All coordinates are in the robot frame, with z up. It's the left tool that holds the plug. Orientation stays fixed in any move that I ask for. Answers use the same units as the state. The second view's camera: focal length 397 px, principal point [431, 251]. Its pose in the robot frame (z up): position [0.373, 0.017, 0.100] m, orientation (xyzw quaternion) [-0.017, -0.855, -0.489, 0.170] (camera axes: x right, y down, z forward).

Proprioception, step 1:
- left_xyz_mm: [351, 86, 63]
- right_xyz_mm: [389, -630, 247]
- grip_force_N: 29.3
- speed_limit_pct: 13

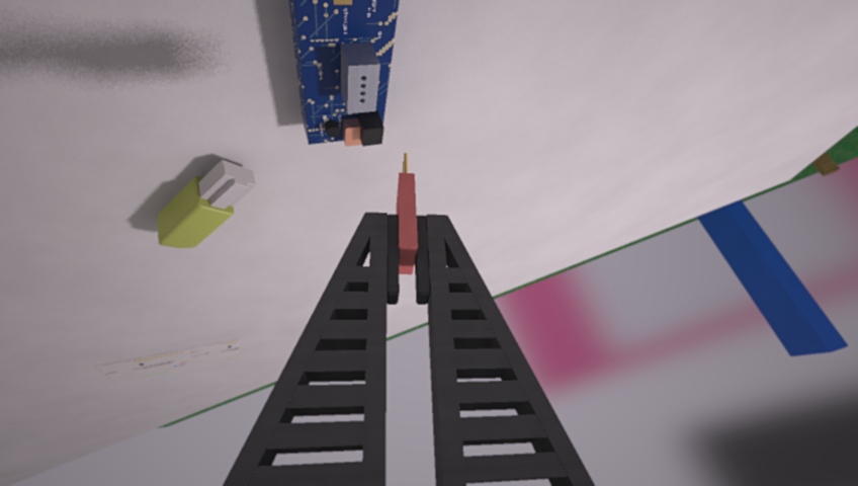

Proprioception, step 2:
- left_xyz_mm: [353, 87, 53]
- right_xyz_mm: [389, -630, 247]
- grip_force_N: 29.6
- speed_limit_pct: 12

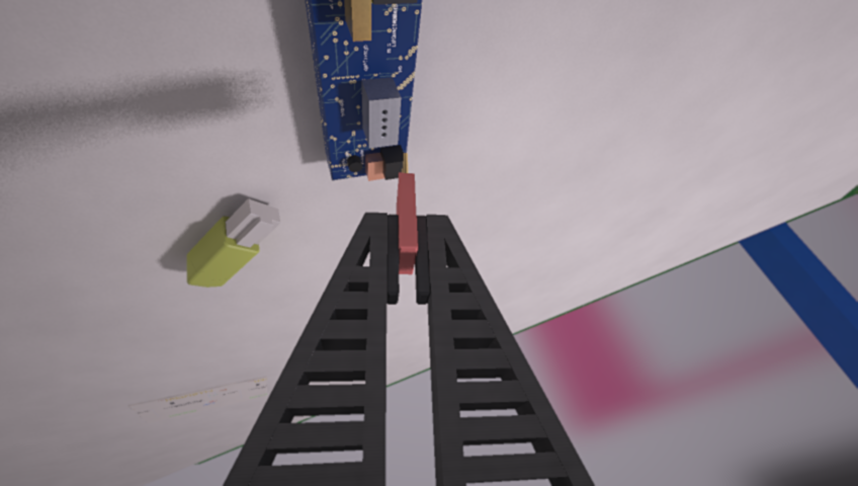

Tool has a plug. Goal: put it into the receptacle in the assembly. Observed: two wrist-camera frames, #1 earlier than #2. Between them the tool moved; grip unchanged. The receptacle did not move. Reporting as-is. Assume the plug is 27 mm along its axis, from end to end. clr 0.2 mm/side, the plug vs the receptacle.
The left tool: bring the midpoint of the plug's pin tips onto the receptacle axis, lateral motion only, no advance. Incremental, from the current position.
[0, 2, 0]
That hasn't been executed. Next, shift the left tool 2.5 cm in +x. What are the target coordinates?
[378, 87, 53]
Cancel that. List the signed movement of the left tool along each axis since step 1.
[2, 1, -10]
